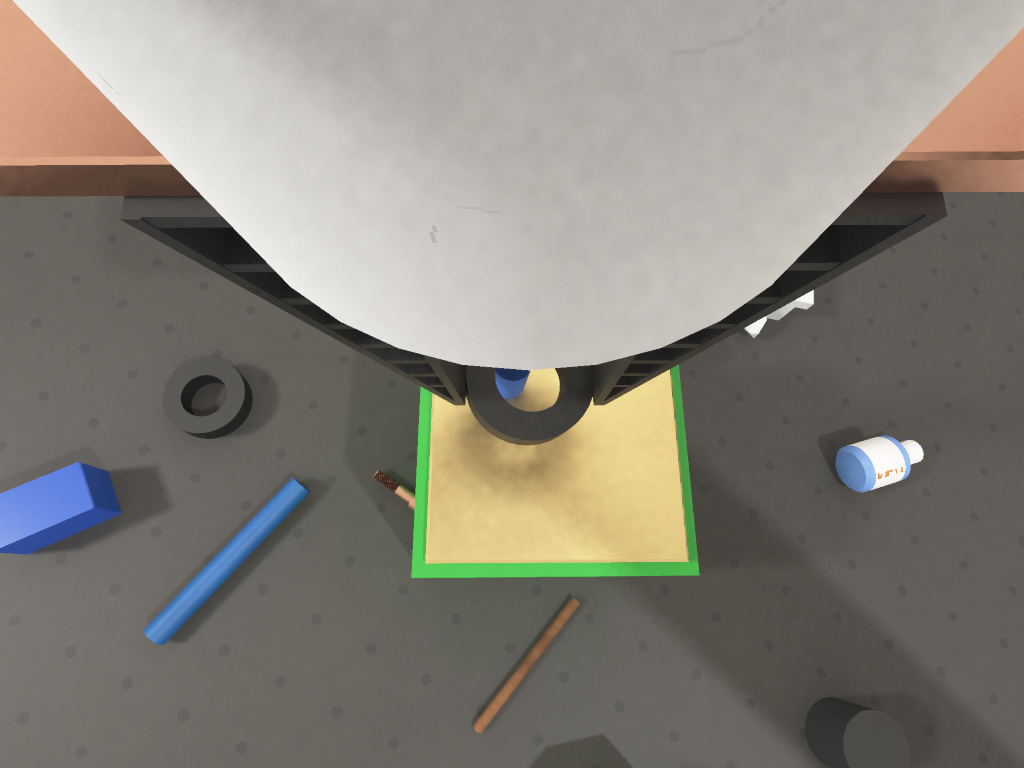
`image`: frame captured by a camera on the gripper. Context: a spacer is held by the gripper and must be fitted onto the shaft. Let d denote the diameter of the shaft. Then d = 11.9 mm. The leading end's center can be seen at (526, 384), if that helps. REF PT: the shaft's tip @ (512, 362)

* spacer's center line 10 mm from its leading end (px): (530, 376)
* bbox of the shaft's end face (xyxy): [492, 343, 532, 380]
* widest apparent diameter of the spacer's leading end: 122 px
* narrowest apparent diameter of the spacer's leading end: 117 px
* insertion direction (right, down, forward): [-0.11, 0.31, 0.94]
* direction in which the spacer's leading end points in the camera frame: [-0.12, 0.21, 0.97]
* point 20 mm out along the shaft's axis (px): (519, 335)
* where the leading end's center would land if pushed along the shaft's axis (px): (525, 386)
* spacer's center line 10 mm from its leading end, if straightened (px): (530, 373)

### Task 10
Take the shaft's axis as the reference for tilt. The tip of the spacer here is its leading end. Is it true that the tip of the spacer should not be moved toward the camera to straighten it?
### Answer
No

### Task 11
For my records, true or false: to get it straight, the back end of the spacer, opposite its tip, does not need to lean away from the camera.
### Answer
False

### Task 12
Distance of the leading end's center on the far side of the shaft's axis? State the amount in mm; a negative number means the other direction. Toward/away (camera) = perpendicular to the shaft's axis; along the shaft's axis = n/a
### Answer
-6.2

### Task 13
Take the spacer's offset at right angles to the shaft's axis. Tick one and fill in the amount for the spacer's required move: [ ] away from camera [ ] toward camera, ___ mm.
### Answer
Away from camera, 6.2 mm

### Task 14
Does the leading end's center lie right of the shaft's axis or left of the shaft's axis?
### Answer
right

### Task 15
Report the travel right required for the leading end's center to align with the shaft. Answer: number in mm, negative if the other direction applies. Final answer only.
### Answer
-5.9

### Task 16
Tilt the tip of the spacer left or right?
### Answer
Right

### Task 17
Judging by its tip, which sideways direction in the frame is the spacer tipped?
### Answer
Left
